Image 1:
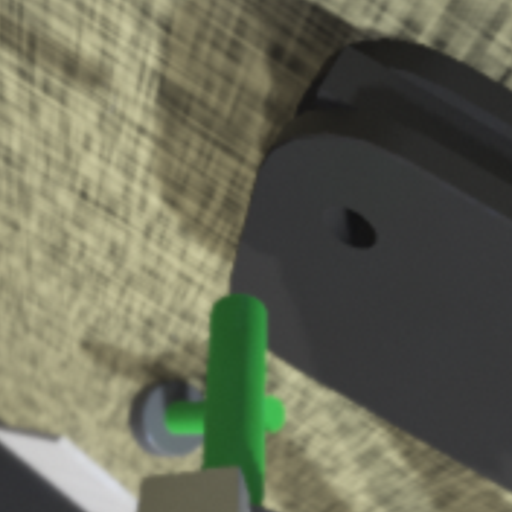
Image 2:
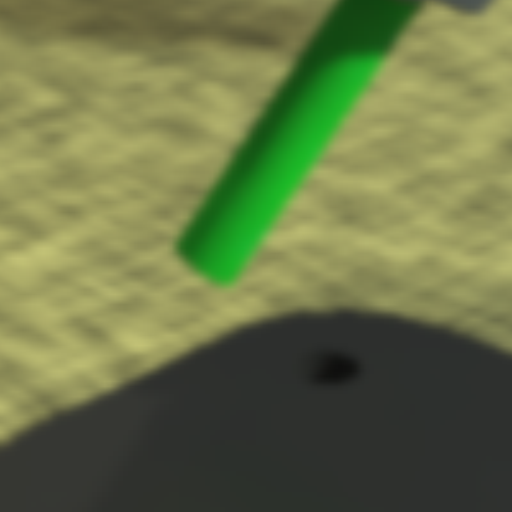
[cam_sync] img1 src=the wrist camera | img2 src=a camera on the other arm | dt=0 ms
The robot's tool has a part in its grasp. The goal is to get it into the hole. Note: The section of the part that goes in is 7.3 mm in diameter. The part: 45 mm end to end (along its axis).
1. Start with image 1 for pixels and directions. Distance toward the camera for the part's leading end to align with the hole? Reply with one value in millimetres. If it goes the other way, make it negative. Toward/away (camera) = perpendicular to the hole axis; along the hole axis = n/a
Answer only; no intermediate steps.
+11.0
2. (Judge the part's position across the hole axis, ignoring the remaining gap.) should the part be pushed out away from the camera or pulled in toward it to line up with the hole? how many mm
pulled in toward the camera, 11.0 mm
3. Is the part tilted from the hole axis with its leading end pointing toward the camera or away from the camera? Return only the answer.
away
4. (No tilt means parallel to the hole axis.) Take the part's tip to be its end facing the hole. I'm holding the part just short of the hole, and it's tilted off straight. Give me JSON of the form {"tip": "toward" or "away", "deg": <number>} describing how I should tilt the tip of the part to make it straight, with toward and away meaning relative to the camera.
{"tip": "toward", "deg": 25}
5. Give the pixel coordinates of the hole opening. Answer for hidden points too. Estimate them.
(349, 227)
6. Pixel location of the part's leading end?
(238, 314)
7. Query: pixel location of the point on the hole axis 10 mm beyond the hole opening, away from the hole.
(313, 290)
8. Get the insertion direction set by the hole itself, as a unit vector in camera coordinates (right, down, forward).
[0.46, -0.84, 0.28]
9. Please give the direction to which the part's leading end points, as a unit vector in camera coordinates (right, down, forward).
[0.00, -0.81, 0.58]
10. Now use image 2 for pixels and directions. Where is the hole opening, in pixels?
(324, 367)
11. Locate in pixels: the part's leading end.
(204, 263)
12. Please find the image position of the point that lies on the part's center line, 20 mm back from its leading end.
(310, 104)
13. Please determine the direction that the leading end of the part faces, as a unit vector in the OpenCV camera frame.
[-0.52, 0.82, 0.24]
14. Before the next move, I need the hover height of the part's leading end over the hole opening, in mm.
12.9
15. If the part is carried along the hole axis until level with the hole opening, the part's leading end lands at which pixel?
(204, 379)
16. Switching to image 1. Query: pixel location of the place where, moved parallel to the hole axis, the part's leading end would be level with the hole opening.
(284, 238)
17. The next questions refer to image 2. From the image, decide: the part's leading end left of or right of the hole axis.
left
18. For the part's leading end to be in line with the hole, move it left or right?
right
